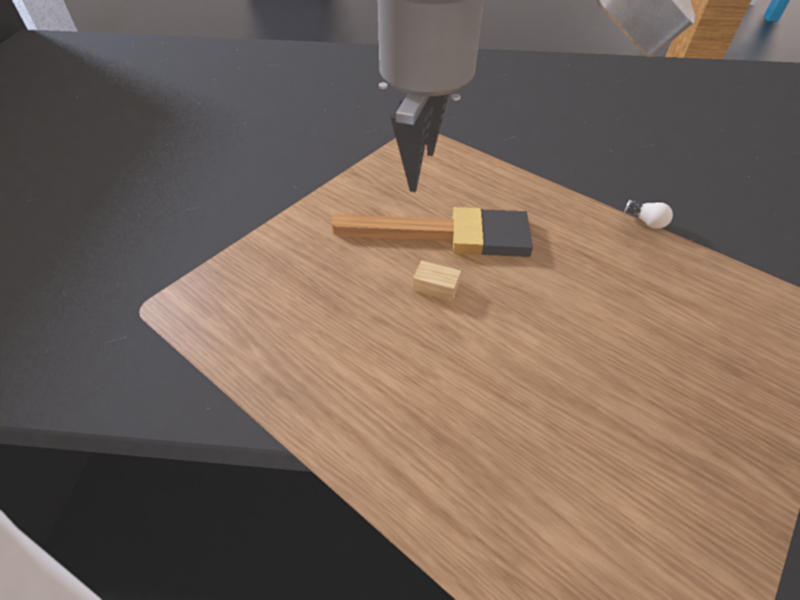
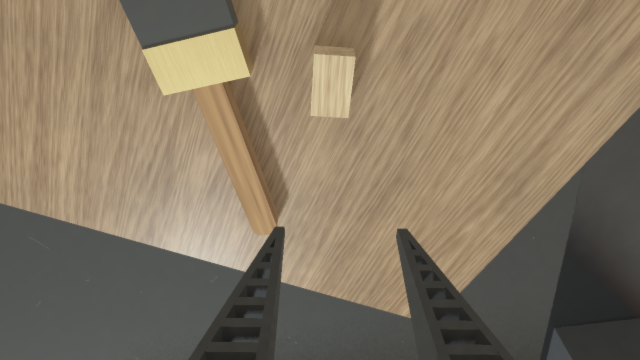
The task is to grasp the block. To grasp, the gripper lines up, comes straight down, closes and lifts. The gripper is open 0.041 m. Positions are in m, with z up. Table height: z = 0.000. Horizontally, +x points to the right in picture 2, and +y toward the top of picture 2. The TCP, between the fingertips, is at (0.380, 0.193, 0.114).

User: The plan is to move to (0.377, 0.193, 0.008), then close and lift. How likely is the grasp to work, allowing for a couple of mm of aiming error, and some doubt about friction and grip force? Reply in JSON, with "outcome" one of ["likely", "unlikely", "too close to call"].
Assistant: {"outcome": "likely"}
